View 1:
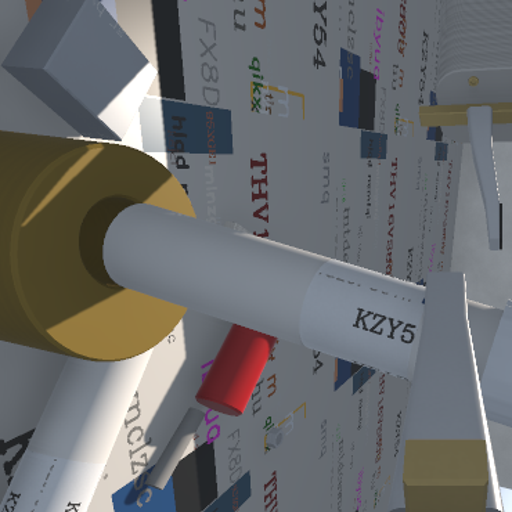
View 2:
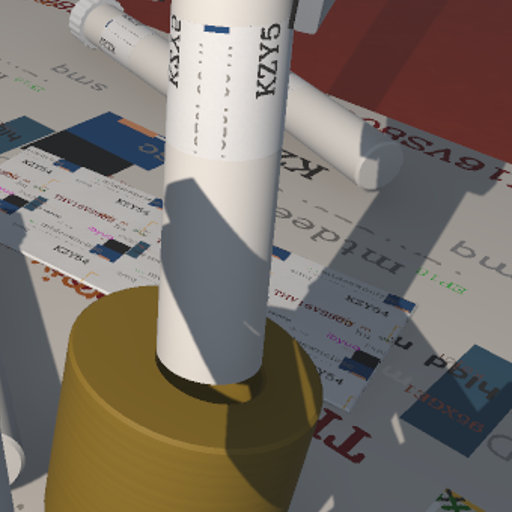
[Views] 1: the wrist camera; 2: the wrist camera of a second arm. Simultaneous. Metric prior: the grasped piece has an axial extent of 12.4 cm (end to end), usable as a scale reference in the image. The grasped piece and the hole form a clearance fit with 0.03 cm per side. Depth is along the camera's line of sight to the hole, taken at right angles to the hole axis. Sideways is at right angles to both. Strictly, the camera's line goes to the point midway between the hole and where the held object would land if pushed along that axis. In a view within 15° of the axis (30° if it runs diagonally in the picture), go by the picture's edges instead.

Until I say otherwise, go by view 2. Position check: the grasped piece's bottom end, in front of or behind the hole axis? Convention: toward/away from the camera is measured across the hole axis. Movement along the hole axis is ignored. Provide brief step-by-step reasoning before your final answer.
View 2: tip at x=208, y=356, hole at x=210, y=365
View 1: tip at x=137, y=245, hole at x=123, y=243
Let g be the gap along the axis, d the offset away from view 2's camera, and s the offset to the right in view 2
s ≈ -1.0 mm
In view 2 it looks 2.3 mm out along the axis: 0.79 g + 0.62 d = 2.3
In view 1 it looks 3.6 mm out along the axis: 0.7 g - 0.53 d - 0.48 s = 3.6
Solving: g = 3.7 mm, d = -1.0 mm
Answer: in front

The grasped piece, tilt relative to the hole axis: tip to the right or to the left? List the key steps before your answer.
Tip at x=208, y=356
50 mm back along its center line: x=220, y=182
If it were straight, that would be at x=248, y=191
The difference has a component of 30.0 px to the left
At about 4.44 px/mm, that's 30.0 / 4.44 = 6.8 mm
Its rear end leans asin(6.8 / 50) = 8° that way, so its tip points to the right
Answer: right

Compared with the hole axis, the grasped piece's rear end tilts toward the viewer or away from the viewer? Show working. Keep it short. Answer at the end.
Tip at x=208, y=356
50 mm back along its center line: x=220, y=182
If it were straight, that would be at x=248, y=191
The difference has a component of 3.6 px away from the viewer
At about 2.0 px/mm, that's 3.6 / 2.0 = 1.8 mm
Its rear end leans asin(1.8 / 50) = 2° that way, so its tip points toward the viewer
Answer: away

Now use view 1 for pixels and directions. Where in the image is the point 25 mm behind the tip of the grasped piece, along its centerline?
x=210, y=268

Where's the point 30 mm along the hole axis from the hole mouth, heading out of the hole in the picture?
x=208, y=257

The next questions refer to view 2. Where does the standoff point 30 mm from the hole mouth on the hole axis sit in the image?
x=233, y=272

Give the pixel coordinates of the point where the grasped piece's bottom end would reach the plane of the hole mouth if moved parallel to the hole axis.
x=205, y=367

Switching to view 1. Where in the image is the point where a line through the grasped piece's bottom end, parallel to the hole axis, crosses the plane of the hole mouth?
x=127, y=244
